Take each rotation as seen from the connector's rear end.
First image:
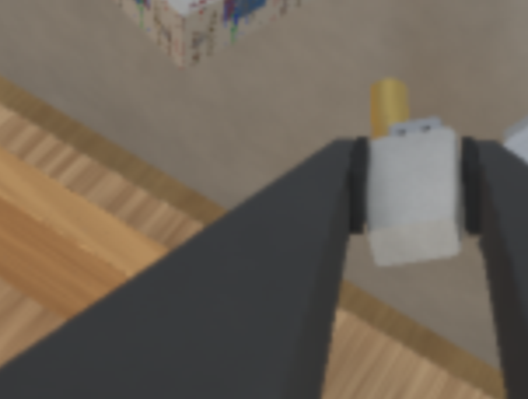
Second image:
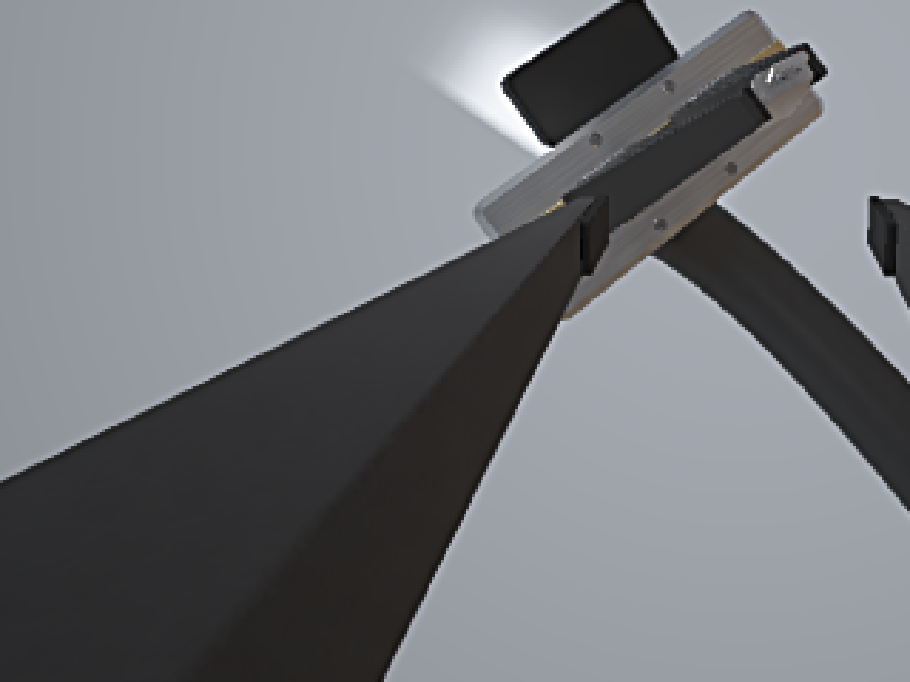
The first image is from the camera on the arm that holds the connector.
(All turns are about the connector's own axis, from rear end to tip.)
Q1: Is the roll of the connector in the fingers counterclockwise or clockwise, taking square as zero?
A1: counterclockwise

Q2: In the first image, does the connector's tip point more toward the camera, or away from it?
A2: away
